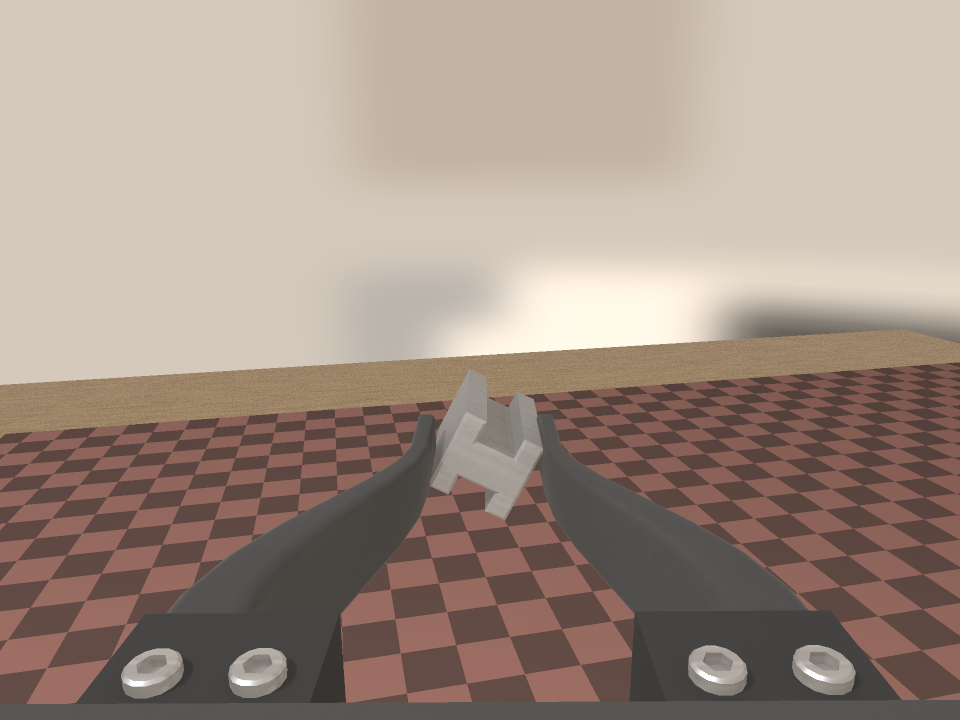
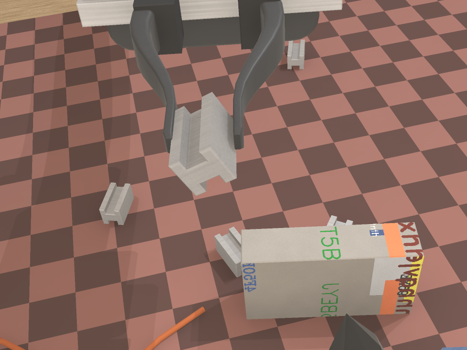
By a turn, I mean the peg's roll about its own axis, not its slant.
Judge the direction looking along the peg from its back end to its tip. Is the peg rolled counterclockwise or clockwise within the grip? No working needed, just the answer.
Clockwise

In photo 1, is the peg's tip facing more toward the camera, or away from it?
Away

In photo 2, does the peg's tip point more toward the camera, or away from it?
Toward
